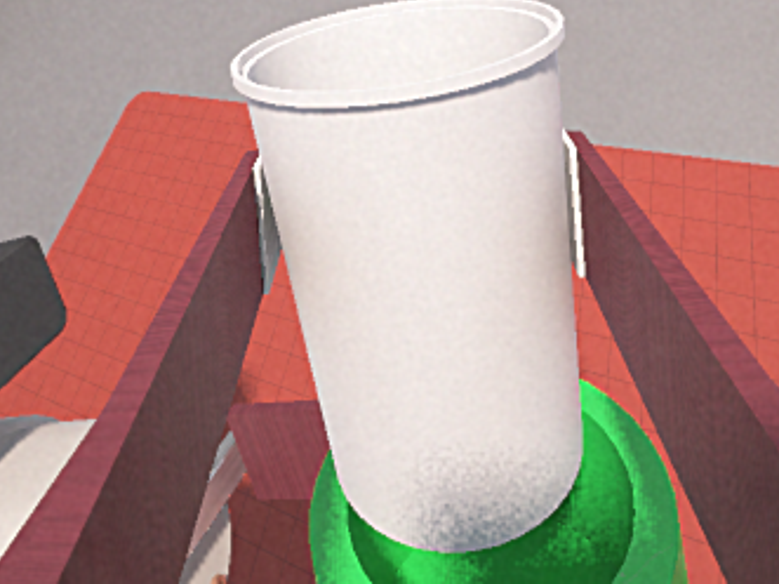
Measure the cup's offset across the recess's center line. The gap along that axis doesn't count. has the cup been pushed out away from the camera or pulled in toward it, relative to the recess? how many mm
pushed out away from the camera, 2 mm

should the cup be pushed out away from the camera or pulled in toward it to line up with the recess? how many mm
pulled in toward the camera, 2 mm

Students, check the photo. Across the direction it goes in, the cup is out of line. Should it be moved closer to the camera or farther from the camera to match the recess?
Closer

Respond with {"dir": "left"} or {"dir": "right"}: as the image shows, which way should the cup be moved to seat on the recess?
{"dir": "right"}

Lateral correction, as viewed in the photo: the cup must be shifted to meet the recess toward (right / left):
Right
